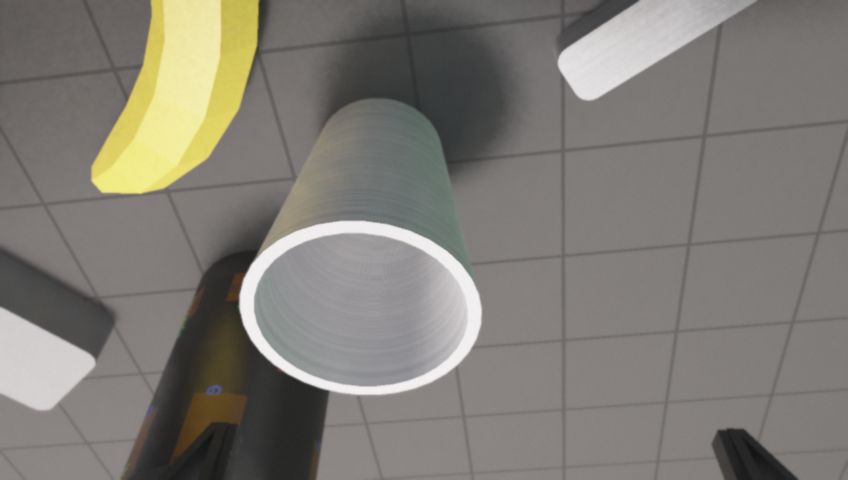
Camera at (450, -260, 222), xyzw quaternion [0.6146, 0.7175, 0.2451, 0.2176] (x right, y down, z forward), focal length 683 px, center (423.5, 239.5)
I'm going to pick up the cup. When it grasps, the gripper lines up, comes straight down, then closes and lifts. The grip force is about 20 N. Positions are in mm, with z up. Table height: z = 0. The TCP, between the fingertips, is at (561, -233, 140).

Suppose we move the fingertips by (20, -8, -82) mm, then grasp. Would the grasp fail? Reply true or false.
true
